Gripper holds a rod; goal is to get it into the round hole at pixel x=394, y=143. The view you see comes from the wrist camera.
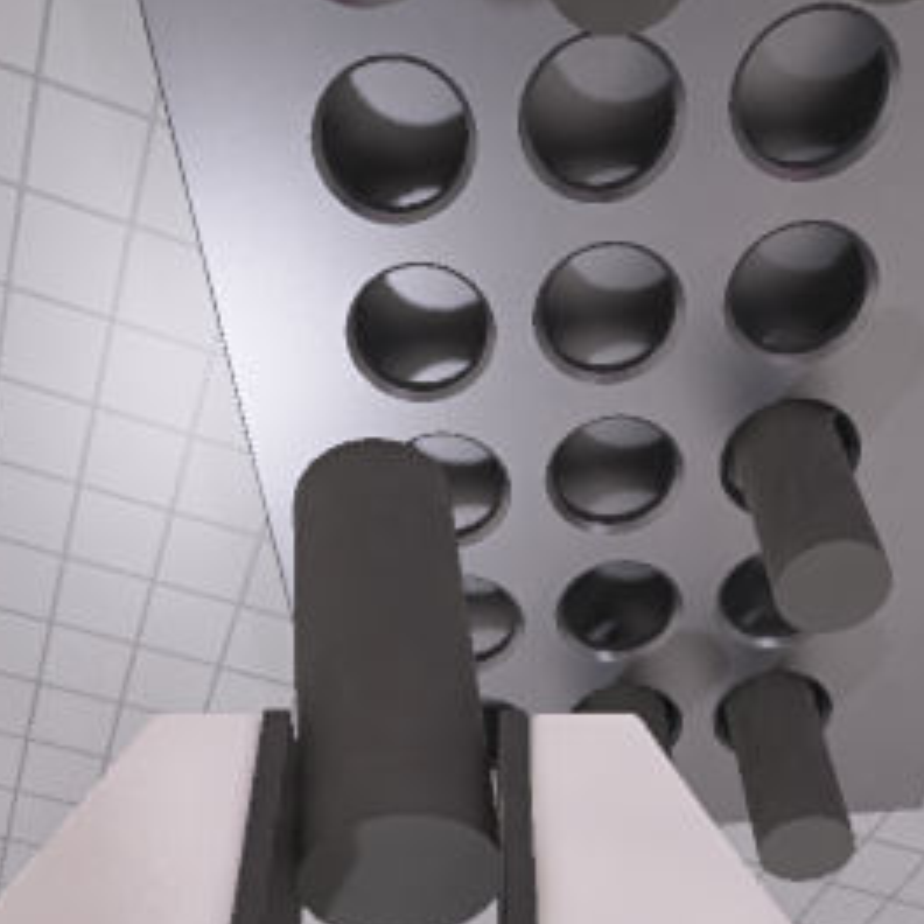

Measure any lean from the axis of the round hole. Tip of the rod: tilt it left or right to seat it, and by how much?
Right by 5°
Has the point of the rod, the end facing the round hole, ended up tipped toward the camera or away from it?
Toward the camera
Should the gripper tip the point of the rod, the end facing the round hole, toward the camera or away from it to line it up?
Away from it
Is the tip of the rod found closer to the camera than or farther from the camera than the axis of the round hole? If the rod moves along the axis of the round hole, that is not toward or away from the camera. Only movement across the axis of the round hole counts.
farther
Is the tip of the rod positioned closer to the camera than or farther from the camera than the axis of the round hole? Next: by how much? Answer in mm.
9.7 mm farther
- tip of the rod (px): [372, 504]
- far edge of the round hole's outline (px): [388, 216]
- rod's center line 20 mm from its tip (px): [386, 681]
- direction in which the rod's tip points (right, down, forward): [-0.09, -0.72, 0.68]
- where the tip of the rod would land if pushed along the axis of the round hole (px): [393, 236]
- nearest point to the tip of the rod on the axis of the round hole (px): [372, 393]
